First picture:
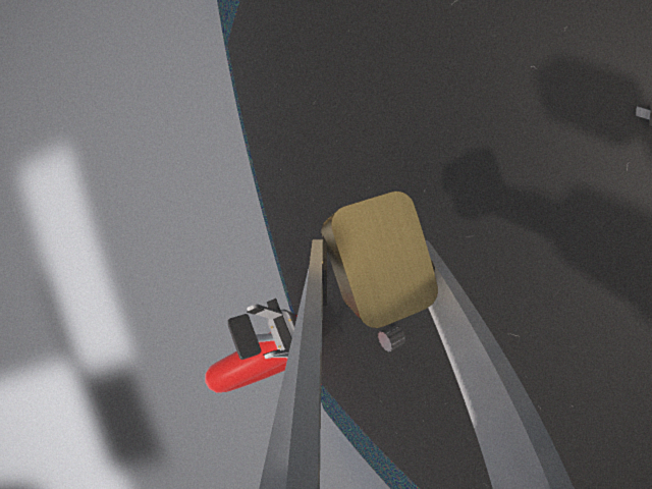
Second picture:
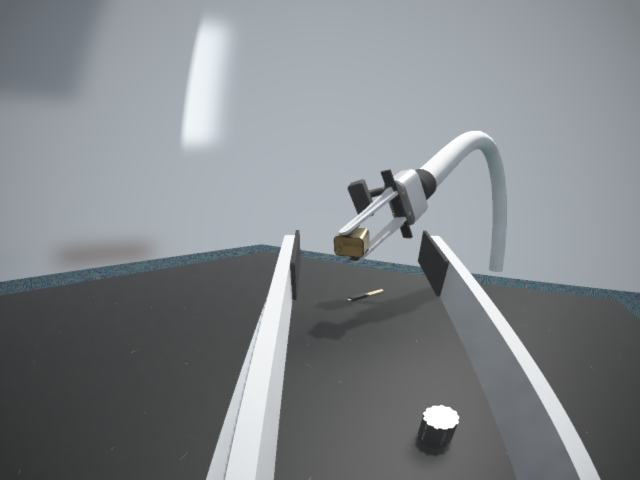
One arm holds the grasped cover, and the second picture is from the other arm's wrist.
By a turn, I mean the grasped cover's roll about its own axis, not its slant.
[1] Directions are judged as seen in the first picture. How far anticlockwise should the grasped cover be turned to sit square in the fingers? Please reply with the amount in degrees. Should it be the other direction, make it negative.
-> -18
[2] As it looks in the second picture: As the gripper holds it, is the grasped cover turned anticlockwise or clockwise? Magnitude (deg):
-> 18° clockwise
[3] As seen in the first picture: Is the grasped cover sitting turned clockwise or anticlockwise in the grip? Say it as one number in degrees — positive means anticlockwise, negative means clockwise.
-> 18
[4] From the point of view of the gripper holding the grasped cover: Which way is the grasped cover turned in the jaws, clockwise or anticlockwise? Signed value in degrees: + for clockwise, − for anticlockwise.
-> -18
